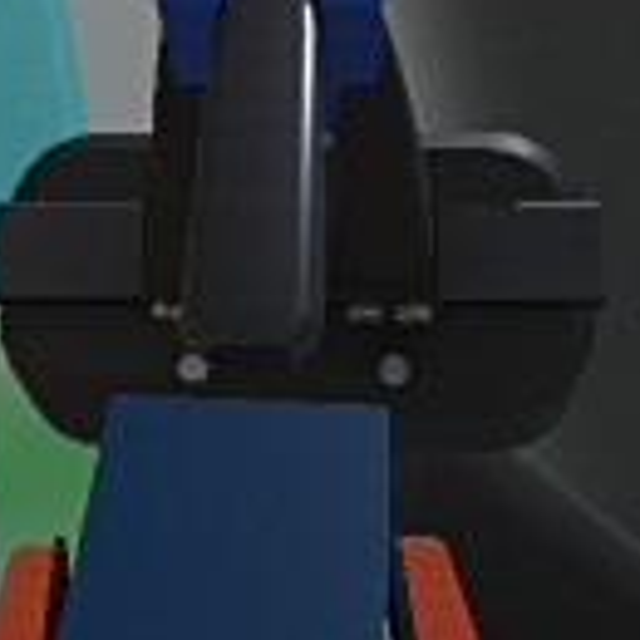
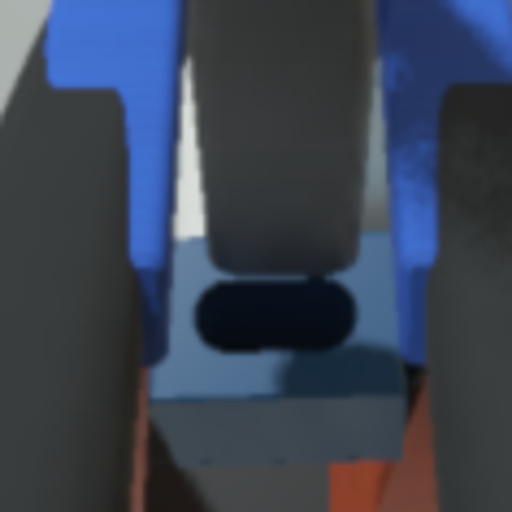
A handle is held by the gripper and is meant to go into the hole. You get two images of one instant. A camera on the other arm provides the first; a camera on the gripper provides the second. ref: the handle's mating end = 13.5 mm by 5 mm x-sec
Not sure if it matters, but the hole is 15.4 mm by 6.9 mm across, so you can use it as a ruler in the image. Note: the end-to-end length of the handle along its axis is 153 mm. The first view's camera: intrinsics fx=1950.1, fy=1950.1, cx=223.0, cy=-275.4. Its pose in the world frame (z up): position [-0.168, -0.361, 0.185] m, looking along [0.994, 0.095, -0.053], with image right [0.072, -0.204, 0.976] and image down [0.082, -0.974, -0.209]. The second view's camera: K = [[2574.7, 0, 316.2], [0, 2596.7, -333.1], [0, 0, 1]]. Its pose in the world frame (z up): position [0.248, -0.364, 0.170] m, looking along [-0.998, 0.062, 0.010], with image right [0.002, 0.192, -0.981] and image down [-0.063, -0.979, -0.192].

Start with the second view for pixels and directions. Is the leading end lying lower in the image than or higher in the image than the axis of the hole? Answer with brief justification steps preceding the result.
Leading end at (283,259), hole at (275,315)
Gap along the axis ≈ 13.0 mm
Pushed straight in, it lands at (288,291)
Its miss has a component of 23.9 px toward the top of the picture
Scale that way ≈ 10.88 px/mm
Offset = 23.9 / 10.88 = 2.2 mm
Final answer: higher
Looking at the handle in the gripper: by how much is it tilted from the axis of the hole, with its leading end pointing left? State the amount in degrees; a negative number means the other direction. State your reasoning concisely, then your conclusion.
Leading end at (283,259)
50 mm back along its center line: (282,65)
If it were straight, that would be at (258,100)
The difference has a component of 23.3 px right
At about 13.92 px/mm, that's 23.3 / 13.92 = 1.7 mm
Its tail end leans asin(1.7 / 50) = 2° that way, so its leading end points left
Final answer: +2
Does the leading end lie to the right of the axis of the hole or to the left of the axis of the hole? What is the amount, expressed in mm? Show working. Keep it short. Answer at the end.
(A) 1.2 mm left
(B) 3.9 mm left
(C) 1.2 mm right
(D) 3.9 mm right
Leading end at (283,259), hole at (275,315)
Gap along the axis ≈ 13.0 mm
Pushed straight in, it lands at (288,291)
Its miss has a component of 12.6 px right
Scale that way ≈ 10.69 px/mm
Offset = 12.6 / 10.69 = 1.2 mm
Final answer: C
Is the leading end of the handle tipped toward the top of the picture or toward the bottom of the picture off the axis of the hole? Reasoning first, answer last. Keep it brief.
Leading end at (283,259)
50 mm back along its center line: (282,65)
If it were straight, that would be at (258,100)
The difference has a component of 35.5 px toward the top of the picture
At about 13.64 px/mm, that's 35.5 / 13.64 = 2.6 mm
Its tail end leans asin(2.6 / 50) = 3° that way, so its leading end points toward the bottom of the picture
Final answer: down
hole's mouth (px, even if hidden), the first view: (251,471)
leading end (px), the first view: (247,358)
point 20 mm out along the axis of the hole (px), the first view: (266,333)
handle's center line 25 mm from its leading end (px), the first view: (257,202)
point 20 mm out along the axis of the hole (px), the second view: (266,266)
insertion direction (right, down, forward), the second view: [0.02, 0.43, 0.90]
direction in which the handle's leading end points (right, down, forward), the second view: [-0.01, 0.48, 0.88]
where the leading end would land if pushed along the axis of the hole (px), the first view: (236,449)
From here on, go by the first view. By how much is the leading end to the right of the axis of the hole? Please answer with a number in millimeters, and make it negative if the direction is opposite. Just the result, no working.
-1.5
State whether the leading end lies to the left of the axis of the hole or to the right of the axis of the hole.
left
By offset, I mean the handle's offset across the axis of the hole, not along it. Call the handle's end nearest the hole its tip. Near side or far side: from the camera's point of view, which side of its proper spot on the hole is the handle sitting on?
Near side
